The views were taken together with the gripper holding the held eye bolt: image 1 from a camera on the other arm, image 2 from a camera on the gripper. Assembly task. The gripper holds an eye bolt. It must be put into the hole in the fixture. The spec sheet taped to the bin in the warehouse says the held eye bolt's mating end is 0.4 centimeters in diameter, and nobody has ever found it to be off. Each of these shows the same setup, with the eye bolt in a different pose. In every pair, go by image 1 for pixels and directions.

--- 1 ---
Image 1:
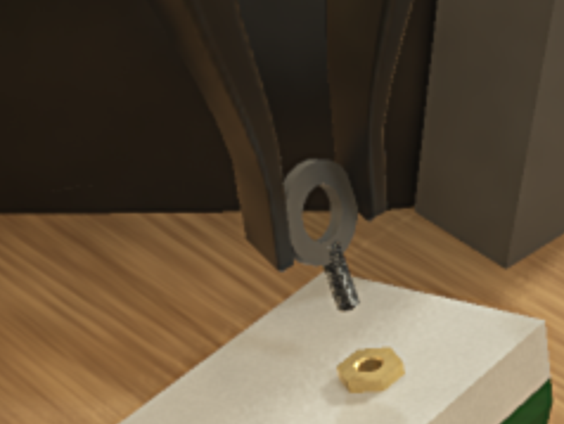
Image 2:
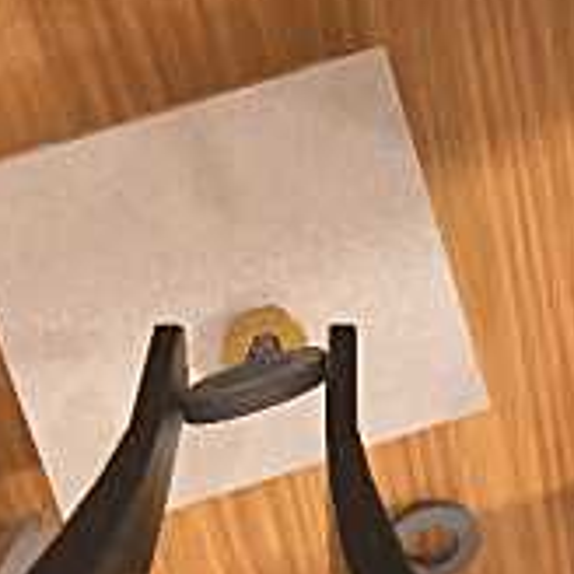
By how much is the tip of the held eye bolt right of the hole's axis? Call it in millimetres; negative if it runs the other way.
-1
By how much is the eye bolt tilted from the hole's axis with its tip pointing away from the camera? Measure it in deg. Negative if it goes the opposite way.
-3
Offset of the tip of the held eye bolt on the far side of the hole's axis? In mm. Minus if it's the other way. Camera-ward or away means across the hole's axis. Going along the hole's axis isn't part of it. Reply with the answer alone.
3

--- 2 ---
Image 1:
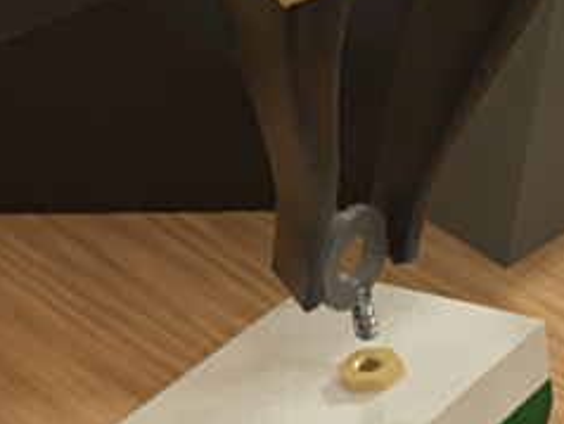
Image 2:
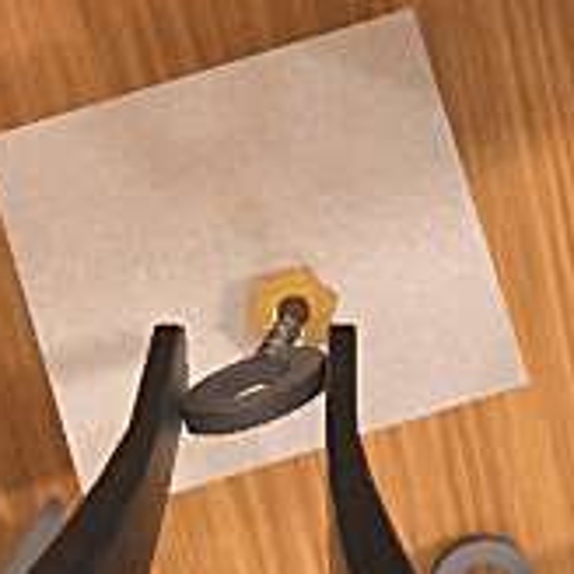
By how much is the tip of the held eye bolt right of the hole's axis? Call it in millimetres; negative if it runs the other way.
1
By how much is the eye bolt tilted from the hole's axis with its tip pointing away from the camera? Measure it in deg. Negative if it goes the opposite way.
17
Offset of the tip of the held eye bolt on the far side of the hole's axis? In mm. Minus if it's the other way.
-2

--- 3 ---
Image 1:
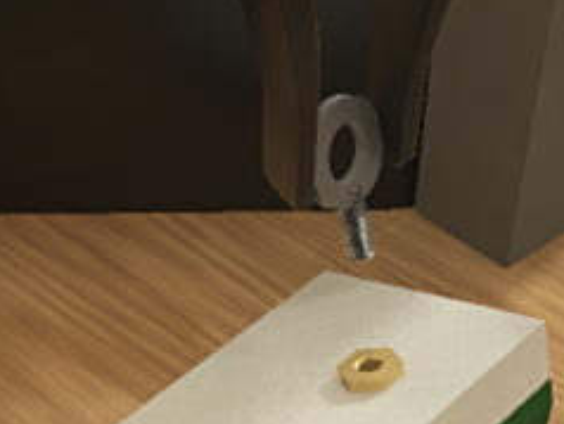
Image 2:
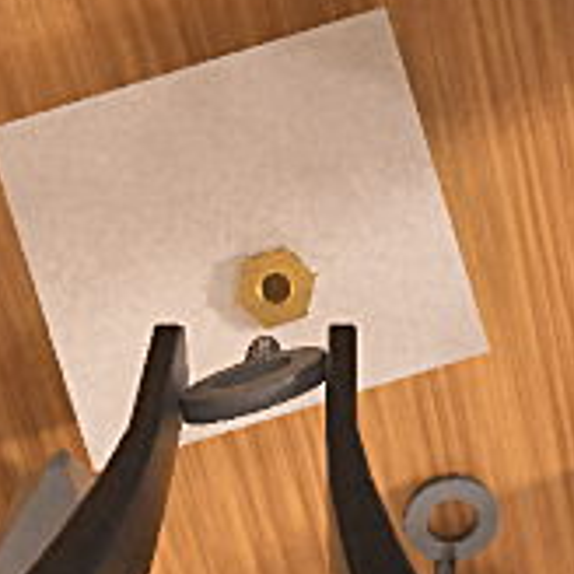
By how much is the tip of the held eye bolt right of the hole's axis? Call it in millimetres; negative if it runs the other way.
2
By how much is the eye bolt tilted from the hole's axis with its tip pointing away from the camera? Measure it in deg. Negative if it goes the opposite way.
0
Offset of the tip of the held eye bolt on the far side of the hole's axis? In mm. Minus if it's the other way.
-4
